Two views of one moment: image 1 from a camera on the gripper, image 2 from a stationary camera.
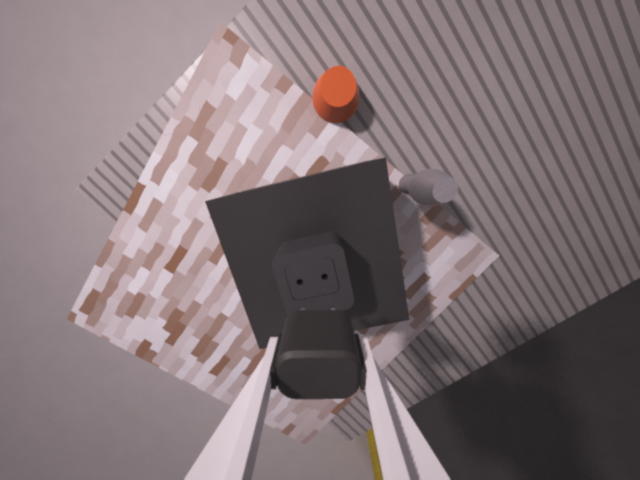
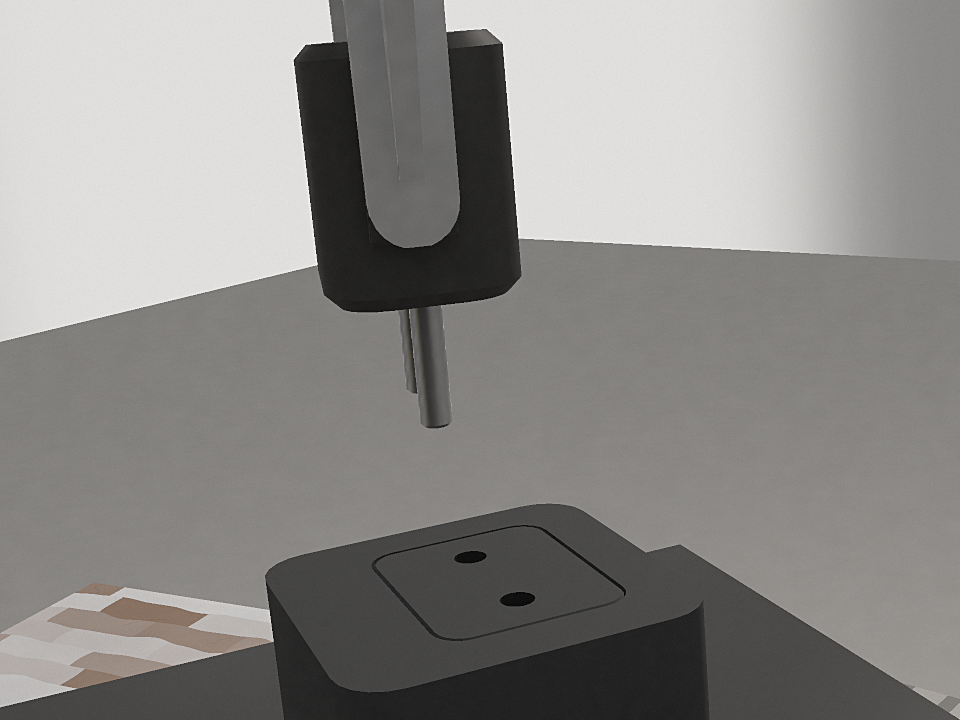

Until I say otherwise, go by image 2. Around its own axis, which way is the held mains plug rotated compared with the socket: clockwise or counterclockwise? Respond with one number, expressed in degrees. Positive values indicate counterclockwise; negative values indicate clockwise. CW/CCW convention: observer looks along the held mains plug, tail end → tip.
-13

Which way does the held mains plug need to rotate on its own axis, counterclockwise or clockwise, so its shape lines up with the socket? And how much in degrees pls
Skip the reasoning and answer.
counterclockwise, 13 degrees

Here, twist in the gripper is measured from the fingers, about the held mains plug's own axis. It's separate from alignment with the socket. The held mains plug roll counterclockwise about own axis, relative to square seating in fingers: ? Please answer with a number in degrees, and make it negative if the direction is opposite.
1

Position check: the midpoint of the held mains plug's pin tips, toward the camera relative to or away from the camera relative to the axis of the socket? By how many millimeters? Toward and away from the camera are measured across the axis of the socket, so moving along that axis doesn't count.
toward, 5.8 mm

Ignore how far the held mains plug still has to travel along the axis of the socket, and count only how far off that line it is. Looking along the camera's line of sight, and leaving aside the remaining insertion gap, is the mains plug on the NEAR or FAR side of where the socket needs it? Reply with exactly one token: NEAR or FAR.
NEAR

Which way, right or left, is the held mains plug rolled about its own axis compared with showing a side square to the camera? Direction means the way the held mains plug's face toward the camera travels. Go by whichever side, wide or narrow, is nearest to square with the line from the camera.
right

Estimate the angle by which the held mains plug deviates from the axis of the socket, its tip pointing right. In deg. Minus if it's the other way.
0

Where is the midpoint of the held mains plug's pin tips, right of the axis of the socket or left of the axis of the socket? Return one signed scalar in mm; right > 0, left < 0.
-6.9

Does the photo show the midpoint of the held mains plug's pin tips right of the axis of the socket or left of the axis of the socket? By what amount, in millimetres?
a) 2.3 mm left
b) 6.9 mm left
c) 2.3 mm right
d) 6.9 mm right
b
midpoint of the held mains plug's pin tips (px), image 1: (318, 310)
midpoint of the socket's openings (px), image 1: (312, 279)
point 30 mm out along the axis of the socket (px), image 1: (310, 301)
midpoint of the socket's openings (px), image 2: (492, 577)
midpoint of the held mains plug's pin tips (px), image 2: (428, 407)
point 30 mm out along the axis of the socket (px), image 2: (475, 385)
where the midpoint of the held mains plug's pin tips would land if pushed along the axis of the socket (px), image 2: (448, 597)
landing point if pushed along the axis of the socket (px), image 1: (319, 288)

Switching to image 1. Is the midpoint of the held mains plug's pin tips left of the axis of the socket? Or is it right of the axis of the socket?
right

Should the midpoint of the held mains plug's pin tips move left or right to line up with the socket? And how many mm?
left, 5.4 mm
